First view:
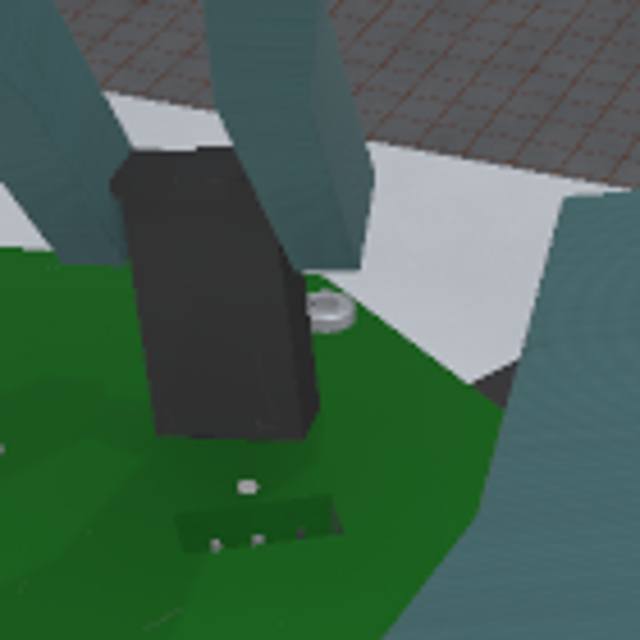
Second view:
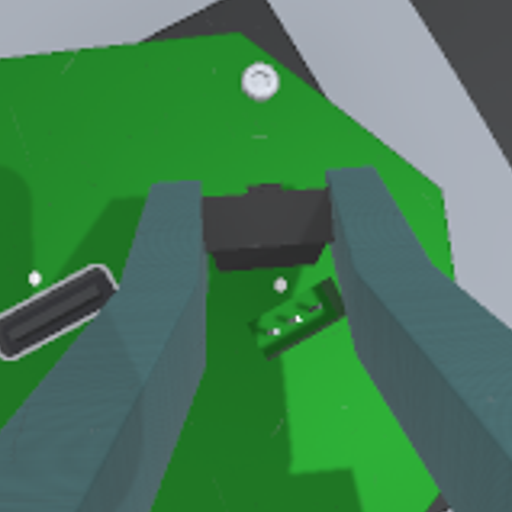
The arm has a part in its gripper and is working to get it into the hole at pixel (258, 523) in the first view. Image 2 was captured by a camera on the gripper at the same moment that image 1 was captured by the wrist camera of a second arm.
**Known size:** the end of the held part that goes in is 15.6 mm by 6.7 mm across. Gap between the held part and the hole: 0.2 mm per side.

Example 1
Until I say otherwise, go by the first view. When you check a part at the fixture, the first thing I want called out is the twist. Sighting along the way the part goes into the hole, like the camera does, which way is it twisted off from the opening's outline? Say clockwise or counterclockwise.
clockwise
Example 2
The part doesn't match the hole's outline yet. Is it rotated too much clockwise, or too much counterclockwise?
It's rotated too much clockwise.
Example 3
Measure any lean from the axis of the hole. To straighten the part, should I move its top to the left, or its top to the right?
Top to the right
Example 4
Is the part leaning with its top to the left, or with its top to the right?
Top to the left
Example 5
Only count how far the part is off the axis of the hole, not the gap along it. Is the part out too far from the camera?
Yes
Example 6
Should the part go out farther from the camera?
No
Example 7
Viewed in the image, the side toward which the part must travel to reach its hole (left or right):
Right
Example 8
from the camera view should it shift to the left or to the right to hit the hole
to the right
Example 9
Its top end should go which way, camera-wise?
Toward the camera.
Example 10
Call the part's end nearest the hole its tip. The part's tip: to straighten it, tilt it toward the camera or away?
Away, by 3°.
